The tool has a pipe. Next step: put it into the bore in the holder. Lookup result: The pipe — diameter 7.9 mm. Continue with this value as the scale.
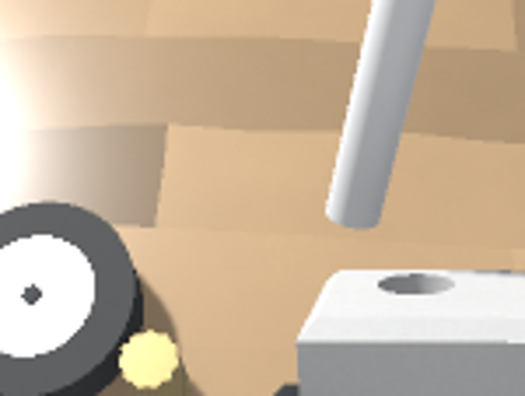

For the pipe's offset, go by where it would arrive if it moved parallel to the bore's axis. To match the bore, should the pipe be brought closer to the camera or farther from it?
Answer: Closer

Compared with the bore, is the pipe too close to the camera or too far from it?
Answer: Too far

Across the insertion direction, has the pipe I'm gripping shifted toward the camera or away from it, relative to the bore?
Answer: It has shifted away from the camera.

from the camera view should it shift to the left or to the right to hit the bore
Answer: to the right

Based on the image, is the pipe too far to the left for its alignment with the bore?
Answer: Yes

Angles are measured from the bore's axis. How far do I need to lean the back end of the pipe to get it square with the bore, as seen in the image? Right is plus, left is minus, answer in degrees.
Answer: -13°

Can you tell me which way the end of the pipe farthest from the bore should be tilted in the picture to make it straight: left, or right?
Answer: Left

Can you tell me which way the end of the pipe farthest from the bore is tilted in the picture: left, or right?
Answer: Right

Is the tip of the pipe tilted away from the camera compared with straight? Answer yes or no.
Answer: yes

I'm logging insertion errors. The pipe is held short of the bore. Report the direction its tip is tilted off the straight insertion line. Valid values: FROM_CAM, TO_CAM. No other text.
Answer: FROM_CAM
